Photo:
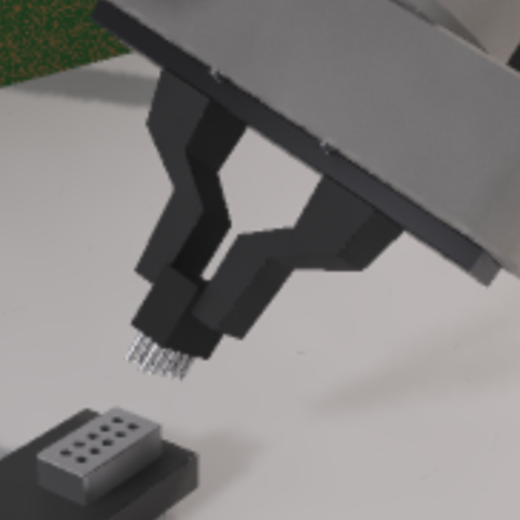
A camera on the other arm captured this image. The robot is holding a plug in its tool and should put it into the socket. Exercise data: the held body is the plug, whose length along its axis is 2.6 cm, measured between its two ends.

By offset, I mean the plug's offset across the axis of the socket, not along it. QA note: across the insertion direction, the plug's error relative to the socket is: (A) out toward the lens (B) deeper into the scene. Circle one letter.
B
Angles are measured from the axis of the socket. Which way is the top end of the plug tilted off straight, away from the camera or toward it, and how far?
Away from the camera, 14.7 degrees
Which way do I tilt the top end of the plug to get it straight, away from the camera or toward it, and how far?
Toward the camera, 14.7 degrees
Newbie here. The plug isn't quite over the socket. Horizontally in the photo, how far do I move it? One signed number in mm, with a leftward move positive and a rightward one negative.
+14.6 mm
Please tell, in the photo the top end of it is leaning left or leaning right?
right
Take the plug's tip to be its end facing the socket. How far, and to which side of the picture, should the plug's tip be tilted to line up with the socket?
32.1° to the right
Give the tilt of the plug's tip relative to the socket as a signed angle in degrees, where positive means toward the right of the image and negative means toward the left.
-32.1°
